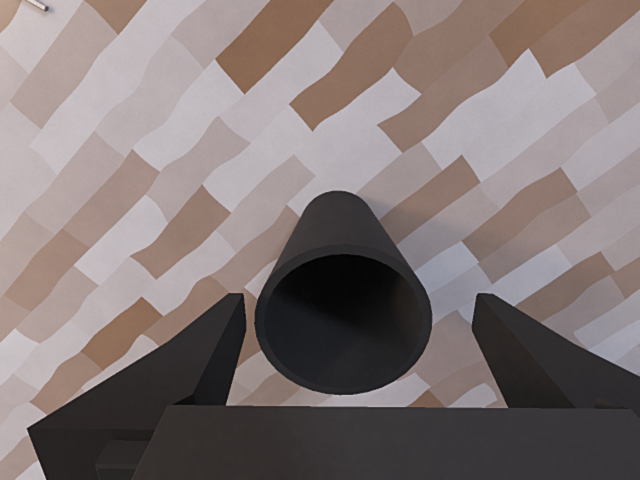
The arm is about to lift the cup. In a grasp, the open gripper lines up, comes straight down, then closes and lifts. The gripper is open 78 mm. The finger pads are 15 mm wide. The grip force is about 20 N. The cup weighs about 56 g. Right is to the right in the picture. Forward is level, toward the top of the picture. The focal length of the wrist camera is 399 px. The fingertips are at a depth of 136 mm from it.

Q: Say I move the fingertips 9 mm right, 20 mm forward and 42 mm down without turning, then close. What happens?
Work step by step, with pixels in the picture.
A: Open fingertips: (283, 215) and (469, 214)
Their height above the table: 62 mm
Way in: a finger hits the cup at (272, 276).
Answer: A finger hits the cup on the way in.

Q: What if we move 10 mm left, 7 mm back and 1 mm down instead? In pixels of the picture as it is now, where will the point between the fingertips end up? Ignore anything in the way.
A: (328, 327)

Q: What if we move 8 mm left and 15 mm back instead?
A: (333, 347)

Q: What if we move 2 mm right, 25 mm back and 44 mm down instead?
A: (354, 305)

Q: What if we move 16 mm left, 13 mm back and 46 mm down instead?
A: (316, 280)

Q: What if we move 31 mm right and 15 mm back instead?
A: (445, 348)

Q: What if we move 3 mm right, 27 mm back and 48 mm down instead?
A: (355, 304)

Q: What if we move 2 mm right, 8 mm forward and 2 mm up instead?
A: (367, 293)

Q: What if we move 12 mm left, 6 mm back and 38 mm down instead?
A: (324, 275)
